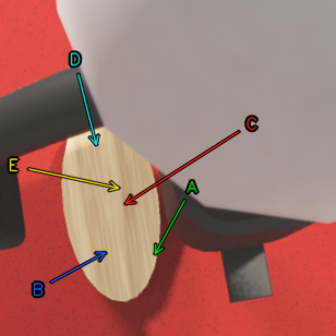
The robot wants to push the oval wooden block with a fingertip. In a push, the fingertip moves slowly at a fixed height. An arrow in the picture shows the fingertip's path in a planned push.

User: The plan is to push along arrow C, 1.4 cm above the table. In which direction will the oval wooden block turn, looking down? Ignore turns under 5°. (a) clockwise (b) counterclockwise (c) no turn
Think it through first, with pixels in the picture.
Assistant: The push goes from [239, 131] to [125, 203].
In the picture, it goes mostly left.
The center of mass is at [112, 208].
The push's line passes through the center of mass.
Pushing left, through the center of mass, slides it with almost no turn.
Answer: c
